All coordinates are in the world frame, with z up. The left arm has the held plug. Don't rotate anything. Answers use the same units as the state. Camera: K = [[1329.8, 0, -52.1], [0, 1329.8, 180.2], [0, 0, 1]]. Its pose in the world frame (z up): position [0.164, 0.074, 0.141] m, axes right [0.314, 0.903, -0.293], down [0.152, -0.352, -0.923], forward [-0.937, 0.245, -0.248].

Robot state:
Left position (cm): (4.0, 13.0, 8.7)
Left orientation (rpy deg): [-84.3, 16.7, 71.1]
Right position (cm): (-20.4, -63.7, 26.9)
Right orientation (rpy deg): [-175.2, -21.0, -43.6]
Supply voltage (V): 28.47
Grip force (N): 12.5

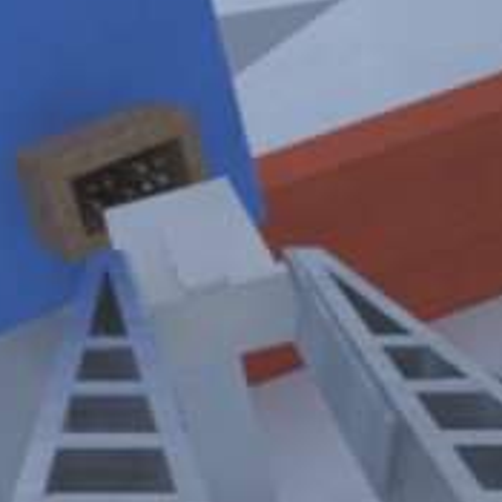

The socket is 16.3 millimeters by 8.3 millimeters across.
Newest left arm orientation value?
[-84.3, 16.7, 71.1]

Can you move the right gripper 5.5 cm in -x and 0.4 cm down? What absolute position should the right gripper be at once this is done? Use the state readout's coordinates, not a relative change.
(-25.9, -63.7, 26.5)

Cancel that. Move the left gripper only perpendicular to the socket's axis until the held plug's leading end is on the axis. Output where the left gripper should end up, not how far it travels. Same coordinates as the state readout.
(4.0, 13.0, 9.0)
